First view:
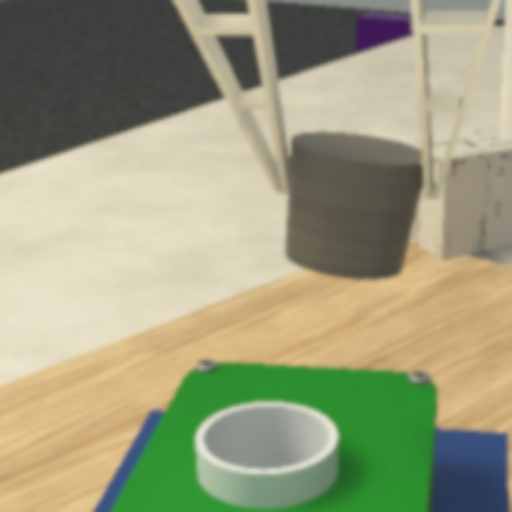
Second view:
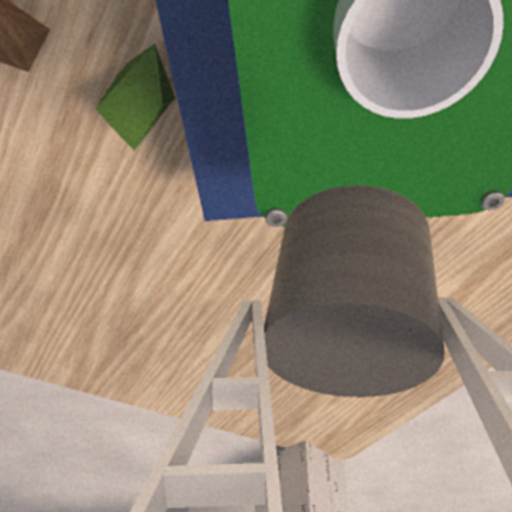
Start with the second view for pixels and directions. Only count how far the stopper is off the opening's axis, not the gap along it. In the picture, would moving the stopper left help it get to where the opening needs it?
No

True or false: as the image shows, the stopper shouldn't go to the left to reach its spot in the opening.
True

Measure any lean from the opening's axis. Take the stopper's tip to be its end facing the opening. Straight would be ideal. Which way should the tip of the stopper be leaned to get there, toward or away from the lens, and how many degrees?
Away from the lens, 3°

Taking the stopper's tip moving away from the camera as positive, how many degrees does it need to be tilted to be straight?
3°

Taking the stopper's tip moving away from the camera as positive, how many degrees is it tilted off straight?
-3°

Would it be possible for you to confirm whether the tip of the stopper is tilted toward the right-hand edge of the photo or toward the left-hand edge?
It is tilted toward the right-hand edge.

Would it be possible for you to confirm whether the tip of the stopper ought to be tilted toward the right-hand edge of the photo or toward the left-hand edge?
It ought to be tilted toward the left-hand edge.

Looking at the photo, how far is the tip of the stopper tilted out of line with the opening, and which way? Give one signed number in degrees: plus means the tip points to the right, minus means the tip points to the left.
8°

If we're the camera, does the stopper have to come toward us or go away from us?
toward us

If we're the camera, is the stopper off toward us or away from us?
away from us
